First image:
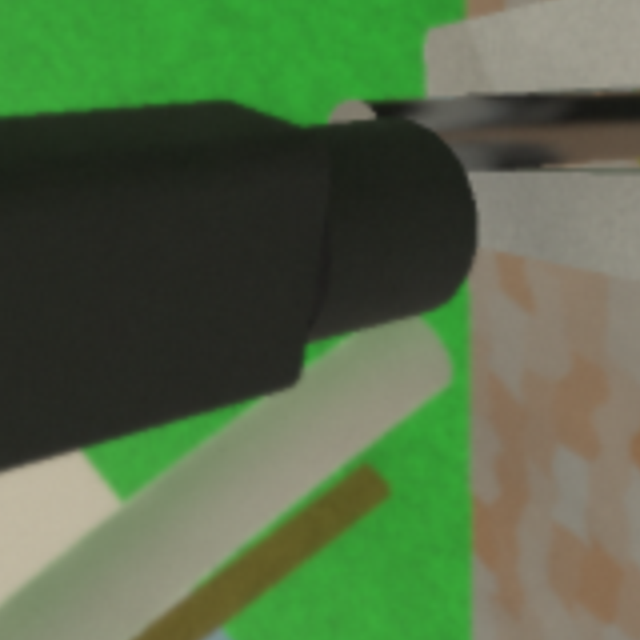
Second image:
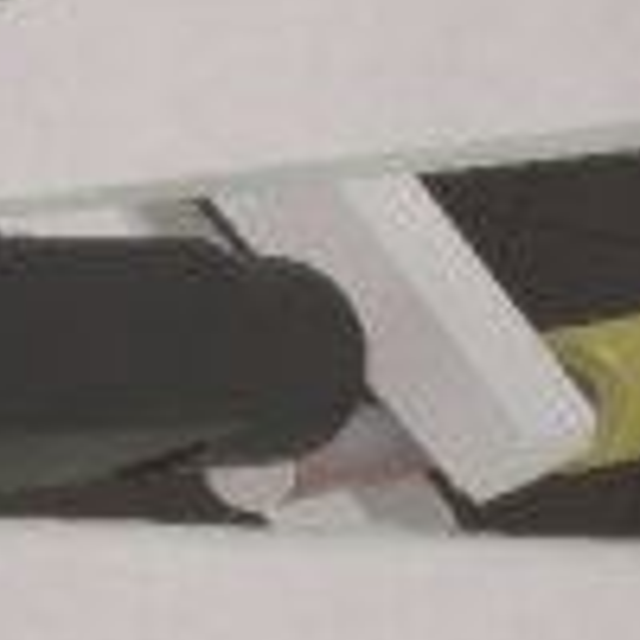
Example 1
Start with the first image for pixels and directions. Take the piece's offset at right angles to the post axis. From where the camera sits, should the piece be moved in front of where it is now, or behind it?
behind
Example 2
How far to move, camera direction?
5 mm away from the camera.
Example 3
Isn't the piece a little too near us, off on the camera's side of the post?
Yes
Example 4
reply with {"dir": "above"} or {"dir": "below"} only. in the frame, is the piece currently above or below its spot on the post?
{"dir": "below"}
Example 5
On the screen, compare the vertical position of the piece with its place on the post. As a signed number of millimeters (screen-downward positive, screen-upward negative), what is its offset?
+6 mm
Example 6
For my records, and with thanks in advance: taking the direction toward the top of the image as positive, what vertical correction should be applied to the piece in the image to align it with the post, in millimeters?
+6 mm
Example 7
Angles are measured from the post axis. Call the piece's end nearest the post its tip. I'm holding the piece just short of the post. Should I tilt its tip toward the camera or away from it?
Toward the camera.
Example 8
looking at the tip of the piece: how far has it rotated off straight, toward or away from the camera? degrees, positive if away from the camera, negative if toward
+3°
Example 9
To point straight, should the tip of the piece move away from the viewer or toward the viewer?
toward
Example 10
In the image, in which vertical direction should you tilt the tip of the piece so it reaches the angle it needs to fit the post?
Down
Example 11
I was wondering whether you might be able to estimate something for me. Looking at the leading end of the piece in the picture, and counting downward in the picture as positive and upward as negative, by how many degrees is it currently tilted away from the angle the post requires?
-3°
